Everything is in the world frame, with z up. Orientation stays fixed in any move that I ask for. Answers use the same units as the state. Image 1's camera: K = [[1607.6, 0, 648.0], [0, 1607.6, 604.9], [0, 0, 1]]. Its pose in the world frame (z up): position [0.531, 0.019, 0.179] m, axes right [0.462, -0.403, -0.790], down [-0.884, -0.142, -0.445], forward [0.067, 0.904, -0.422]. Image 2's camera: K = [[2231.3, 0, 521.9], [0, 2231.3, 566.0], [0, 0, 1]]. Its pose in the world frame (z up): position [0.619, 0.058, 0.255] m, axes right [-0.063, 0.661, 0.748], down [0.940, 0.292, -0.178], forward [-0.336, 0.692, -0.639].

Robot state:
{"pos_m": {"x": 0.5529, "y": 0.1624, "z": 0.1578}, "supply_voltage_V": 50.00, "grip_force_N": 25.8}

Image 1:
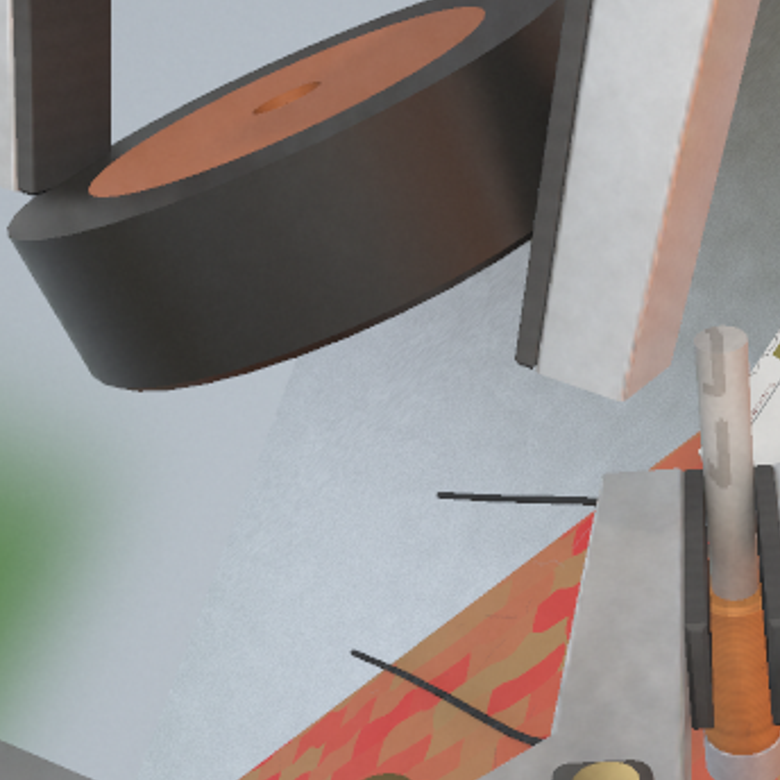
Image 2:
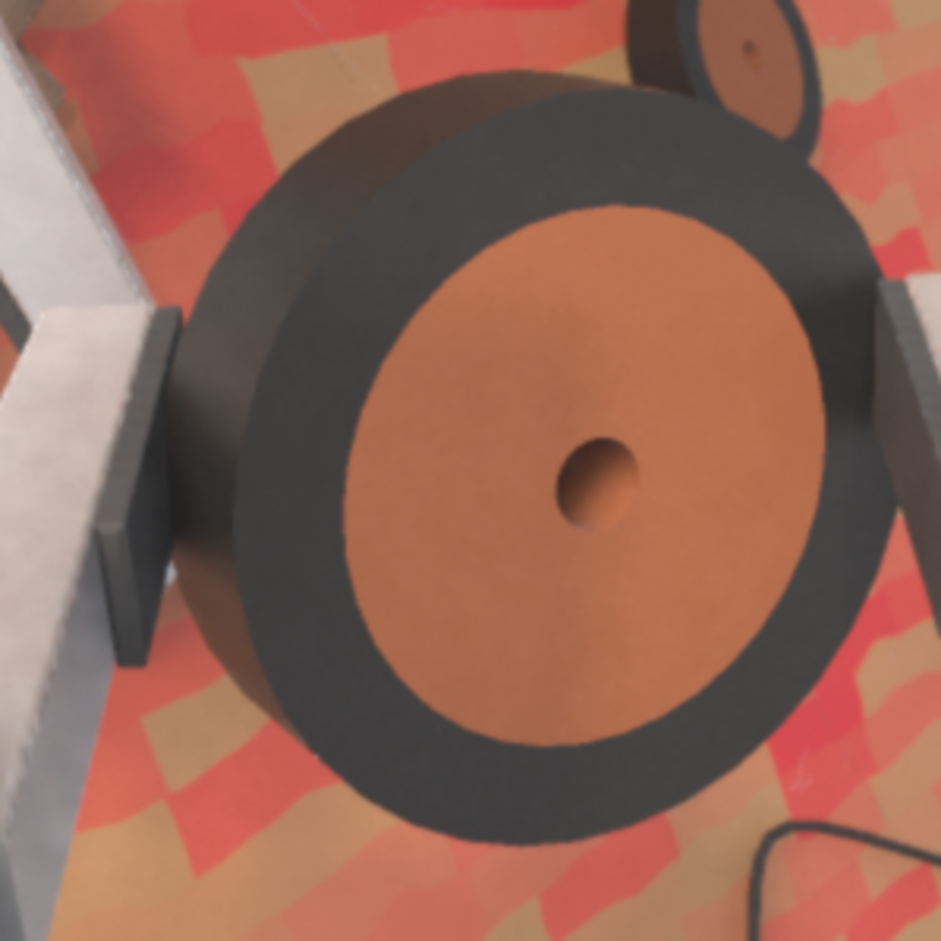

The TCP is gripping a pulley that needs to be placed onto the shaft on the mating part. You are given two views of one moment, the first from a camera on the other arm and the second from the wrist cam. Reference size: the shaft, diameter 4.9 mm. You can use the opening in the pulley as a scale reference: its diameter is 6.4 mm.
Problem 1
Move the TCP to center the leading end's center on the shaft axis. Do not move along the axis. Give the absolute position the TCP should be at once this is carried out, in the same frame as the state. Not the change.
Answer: {"x": 0.5665, "y": 0.1452, "z": 0.1346}

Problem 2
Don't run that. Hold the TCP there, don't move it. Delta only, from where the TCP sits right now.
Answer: {"x": 0.0000, "y": 0.0000, "z": 0.0000}
